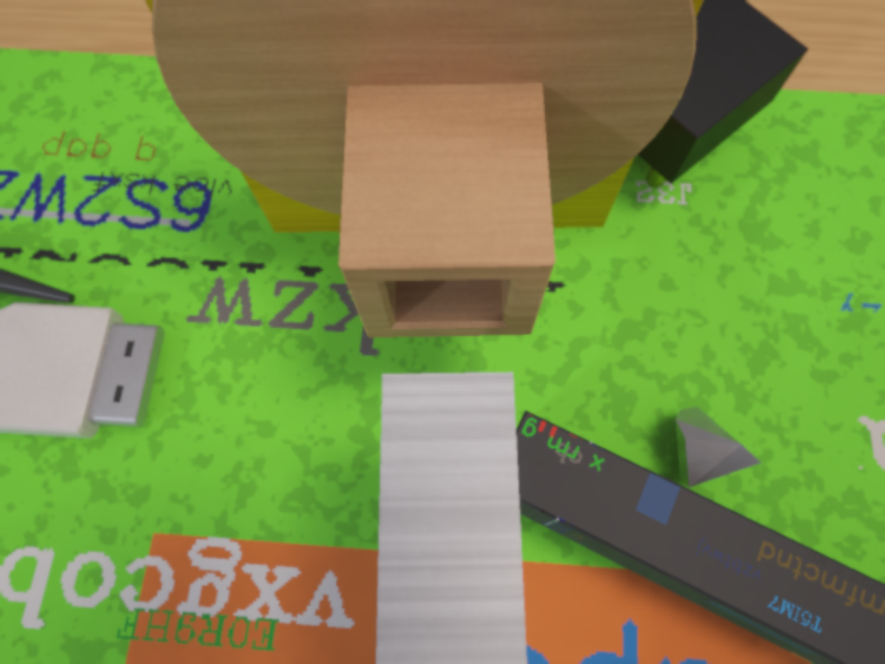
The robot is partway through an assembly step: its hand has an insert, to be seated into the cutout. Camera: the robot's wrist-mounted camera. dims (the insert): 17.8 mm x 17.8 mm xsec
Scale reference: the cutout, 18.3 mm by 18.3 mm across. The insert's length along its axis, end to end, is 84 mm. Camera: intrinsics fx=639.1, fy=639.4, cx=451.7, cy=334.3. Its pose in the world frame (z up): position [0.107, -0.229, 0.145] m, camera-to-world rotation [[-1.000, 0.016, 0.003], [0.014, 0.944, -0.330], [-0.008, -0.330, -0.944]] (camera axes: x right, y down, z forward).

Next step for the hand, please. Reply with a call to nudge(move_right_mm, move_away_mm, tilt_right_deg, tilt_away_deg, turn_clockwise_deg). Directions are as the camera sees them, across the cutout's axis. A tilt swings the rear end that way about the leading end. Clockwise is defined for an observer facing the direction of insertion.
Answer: nudge(0.1, 0.0, 0, 0, 0)

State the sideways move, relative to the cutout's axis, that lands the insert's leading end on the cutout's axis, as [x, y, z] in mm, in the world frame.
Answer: [-0.1, 0.0, 0.0]

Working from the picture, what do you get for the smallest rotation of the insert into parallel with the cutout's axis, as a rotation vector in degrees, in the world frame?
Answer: [0, 0, 0]

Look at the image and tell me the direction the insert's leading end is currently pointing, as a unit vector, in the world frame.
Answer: [0.00, -1.00, 0.00]

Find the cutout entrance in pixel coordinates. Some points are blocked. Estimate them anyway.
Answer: [448, 306]

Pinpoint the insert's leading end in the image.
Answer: [448, 389]

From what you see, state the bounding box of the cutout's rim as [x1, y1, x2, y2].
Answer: [383, 281, 511, 327]

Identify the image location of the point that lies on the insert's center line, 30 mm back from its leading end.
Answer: [451, 607]

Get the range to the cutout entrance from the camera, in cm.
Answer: 10.0 cm

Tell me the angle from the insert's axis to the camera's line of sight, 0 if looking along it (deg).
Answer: 76 degrees

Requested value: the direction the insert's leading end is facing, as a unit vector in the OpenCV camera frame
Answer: [-0.01, -0.94, 0.33]

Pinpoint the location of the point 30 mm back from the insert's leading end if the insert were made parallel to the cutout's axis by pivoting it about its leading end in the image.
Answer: [451, 607]

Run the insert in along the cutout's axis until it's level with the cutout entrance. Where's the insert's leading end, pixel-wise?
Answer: [447, 306]
